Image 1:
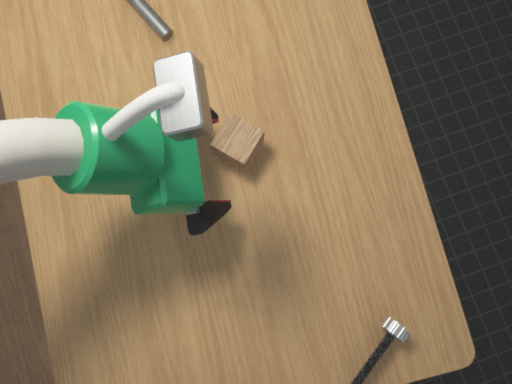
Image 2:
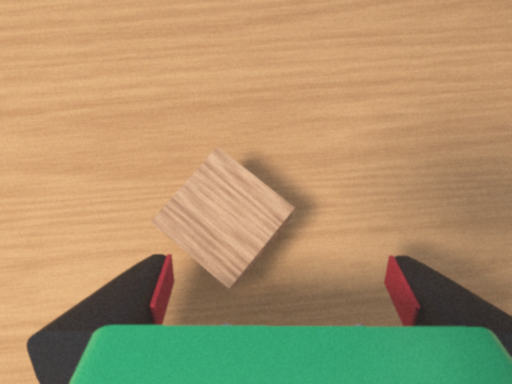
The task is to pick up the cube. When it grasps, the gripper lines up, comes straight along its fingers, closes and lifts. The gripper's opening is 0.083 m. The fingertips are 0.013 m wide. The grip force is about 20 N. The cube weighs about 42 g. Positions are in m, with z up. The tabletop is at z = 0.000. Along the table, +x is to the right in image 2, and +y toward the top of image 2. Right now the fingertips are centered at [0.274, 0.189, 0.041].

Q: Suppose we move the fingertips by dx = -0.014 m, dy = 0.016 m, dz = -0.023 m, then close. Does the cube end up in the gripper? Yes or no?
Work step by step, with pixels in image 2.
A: Open fingertips: [154, 234] and [337, 235]
Their height above the table: 0.018 m
Way in: clear.
The fingers overlap it by 0.033 m from their tips.
Width at the pads: 0.053 m
Once gripped, the pads press on it about 15° from head-on.
Weight: about 42 g
Center of mass: [226, 223]
The pads can hold that.
Answer: Yes

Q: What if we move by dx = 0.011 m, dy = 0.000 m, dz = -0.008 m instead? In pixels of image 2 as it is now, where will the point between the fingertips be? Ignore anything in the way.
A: [305, 269]

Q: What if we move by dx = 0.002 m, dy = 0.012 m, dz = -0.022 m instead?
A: [280, 244]

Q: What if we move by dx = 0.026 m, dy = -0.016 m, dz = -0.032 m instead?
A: [331, 306]
